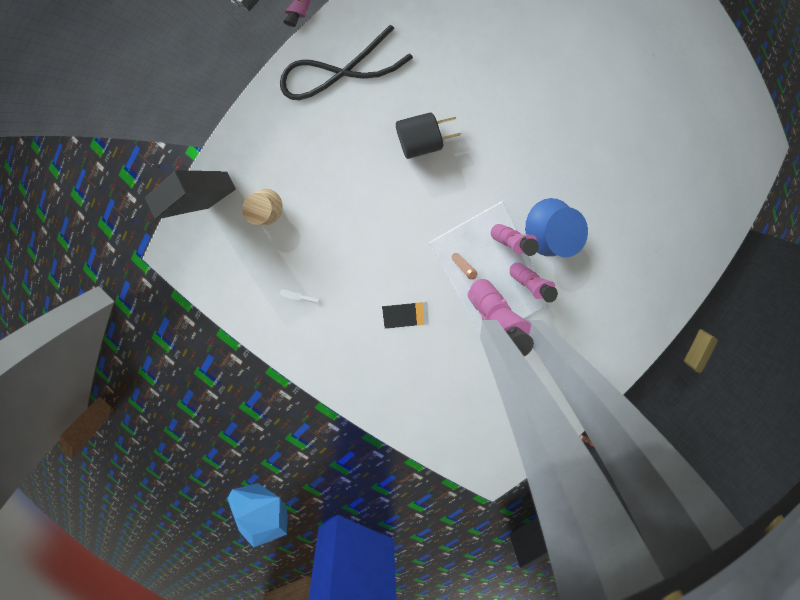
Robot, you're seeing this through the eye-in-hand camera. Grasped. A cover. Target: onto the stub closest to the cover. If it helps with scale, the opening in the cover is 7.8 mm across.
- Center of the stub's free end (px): [472, 274]
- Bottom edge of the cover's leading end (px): [480, 301]
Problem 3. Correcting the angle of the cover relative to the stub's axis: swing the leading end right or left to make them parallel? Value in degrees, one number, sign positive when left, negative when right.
0
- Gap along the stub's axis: 26.2 mm
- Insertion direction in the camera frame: [-0.04, -0.35, 0.93]
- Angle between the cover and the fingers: 0 deg
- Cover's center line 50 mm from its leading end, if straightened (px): [510, 324]
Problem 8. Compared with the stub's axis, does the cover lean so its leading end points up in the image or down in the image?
Up
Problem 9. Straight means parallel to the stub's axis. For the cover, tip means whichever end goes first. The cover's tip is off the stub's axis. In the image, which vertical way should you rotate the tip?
Down
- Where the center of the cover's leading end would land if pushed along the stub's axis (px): [470, 278]
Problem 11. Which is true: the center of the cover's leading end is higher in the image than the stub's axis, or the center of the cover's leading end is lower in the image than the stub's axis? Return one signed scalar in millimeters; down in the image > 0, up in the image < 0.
2.3
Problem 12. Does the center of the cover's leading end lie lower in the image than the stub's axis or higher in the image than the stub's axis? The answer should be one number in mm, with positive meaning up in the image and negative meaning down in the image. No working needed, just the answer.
-2.3
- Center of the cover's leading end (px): [481, 290]
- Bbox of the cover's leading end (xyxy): [469, 278, 493, 301]
